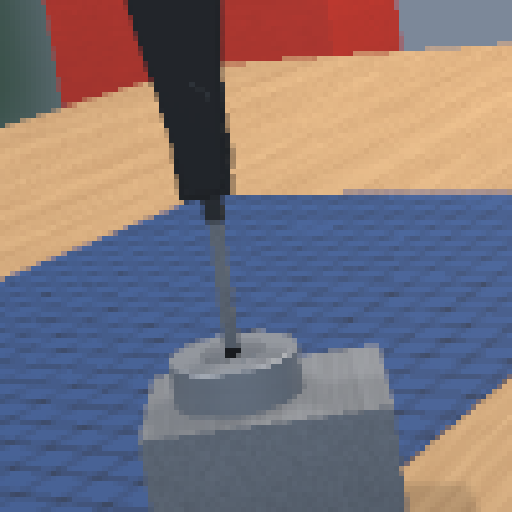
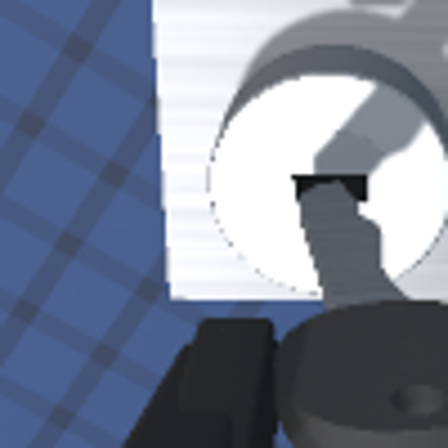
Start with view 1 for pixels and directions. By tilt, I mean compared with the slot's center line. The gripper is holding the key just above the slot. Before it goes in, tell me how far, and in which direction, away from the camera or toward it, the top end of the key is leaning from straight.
12 degrees, toward the camera
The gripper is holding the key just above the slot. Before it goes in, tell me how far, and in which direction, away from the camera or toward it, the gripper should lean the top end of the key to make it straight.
12 degrees, away from the camera
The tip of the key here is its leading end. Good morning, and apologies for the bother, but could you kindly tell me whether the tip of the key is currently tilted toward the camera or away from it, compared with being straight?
Away
